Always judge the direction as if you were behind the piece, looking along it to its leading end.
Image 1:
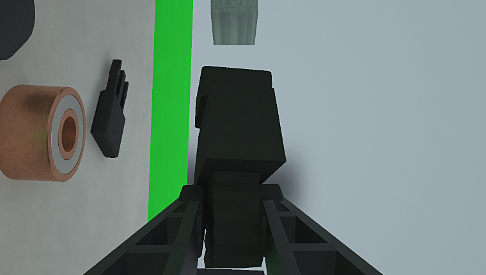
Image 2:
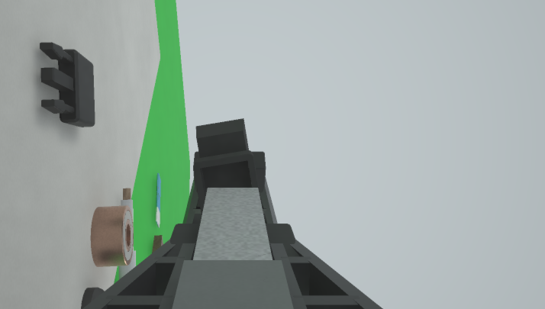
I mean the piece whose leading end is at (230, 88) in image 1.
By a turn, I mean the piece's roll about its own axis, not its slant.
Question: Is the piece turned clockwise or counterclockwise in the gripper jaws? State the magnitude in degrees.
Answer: 9° clockwise
